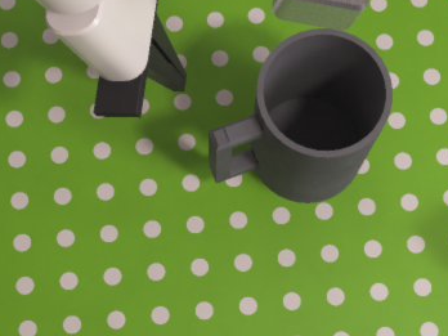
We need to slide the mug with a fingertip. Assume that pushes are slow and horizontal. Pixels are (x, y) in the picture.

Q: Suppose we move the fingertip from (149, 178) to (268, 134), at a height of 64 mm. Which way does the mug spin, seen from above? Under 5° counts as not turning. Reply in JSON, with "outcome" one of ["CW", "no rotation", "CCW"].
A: {"outcome": "no rotation"}
